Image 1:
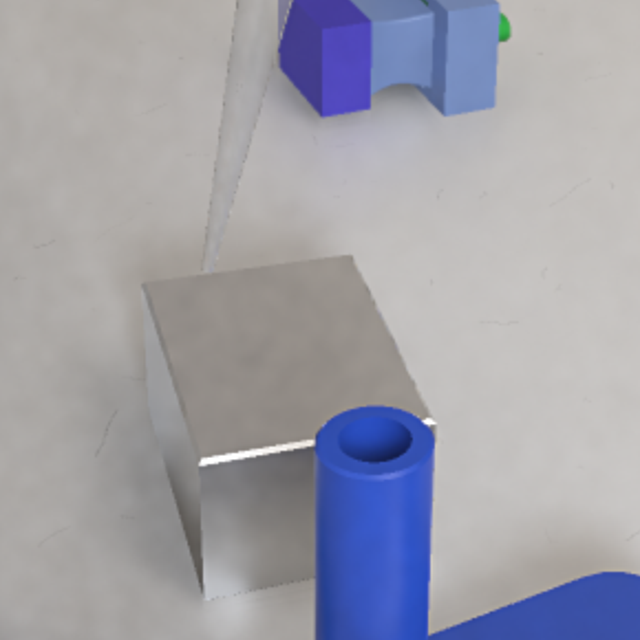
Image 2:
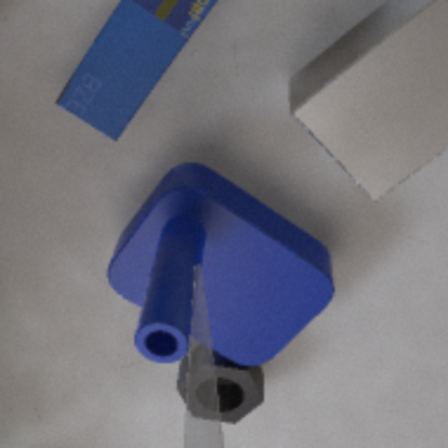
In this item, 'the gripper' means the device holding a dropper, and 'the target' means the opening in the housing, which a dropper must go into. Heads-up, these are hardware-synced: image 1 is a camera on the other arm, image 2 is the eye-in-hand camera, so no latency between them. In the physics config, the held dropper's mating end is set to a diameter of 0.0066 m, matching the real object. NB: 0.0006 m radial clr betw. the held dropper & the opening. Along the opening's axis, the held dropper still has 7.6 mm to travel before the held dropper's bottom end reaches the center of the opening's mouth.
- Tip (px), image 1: (207, 269)
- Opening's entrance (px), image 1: (375, 439)
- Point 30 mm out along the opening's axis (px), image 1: (379, 192)
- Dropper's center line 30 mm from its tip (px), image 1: (258, 28)
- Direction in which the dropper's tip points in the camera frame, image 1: [-0.29, 0.85, 0.43]
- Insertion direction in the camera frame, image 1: [-0.10, 0.87, 0.49]
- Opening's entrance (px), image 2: (161, 343)
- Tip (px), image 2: (198, 266)
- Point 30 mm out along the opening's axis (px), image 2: (141, 445)
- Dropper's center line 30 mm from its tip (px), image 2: (202, 395)
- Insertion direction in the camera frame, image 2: [0.02, -0.58, 0.81]
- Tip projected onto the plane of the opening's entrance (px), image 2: (201, 245)
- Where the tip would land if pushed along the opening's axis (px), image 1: (209, 325)
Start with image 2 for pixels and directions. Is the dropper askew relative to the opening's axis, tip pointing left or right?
Left
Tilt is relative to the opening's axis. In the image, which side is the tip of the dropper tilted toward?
Left
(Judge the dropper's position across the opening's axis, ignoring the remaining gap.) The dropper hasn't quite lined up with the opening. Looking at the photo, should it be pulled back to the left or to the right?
It should be pulled back to the left.
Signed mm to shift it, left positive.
4.6 mm
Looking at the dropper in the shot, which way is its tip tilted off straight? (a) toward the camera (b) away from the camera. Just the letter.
a
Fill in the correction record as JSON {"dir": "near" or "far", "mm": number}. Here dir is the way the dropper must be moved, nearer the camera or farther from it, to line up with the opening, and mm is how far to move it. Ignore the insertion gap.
{"dir": "far", "mm": 27.5}
